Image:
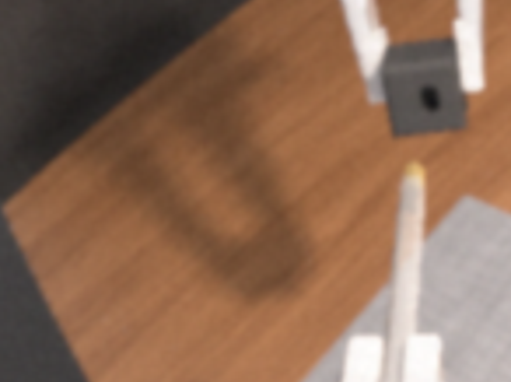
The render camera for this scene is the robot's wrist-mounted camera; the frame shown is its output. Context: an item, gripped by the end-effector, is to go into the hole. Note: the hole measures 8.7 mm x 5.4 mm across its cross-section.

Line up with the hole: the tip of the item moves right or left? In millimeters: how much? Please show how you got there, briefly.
Leading end at (414, 176), hole at (430, 99)
Gap along the axis ≈ 51.6 mm
Pushed straight in, it lands at (427, 93)
Its miss has a component of 3.4 px left
Scale that way ≈ 3.39 px/mm
Offset = 3.4 / 3.39 = 1.0 mm
Answer: 1.0 mm right
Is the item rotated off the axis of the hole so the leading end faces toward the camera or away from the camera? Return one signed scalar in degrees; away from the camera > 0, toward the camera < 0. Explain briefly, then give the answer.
If it were straight, the item would be seen about 29° from end-on
It's seen about 31° from end-on
Its back end leans 31 - 29 = 2° away from the camera, so its leading end points toward the camera
Answer: -2
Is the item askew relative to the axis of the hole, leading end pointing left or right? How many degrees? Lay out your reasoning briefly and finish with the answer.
Leading end at (414, 176)
50 mm back along its center line: (402, 303)
If it were straight, that would be at (397, 295)
The difference has a component of 6.1 px right
At about 4.94 px/mm, that's 6.1 / 4.94 = 1.2 mm
Its back end leans asin(1.2 / 50) = 1° that way, so its leading end points left
Answer: 1° left
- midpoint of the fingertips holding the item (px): (397, 366)
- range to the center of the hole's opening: 27.7 cm
